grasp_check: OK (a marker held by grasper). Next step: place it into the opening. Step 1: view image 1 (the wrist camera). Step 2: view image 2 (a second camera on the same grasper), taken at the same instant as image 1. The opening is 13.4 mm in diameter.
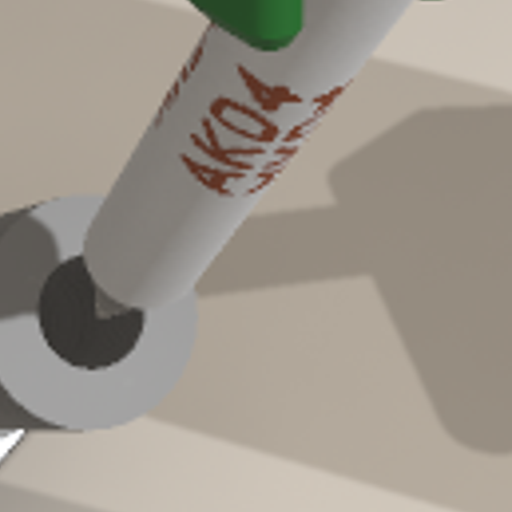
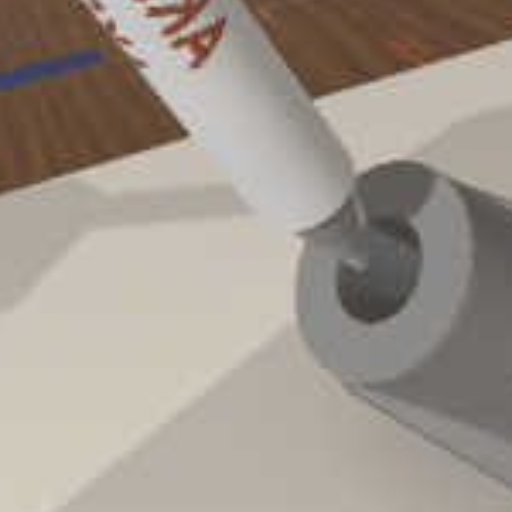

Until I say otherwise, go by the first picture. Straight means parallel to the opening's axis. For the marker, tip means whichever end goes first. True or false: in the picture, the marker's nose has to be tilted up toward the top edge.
True
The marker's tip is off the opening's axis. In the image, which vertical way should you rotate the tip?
Up
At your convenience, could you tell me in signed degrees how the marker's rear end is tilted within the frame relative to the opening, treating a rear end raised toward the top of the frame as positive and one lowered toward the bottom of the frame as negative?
+20°
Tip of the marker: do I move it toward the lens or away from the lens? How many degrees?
Toward the lens, 7°
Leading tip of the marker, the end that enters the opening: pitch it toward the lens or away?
Toward the lens
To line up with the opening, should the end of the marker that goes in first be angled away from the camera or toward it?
toward
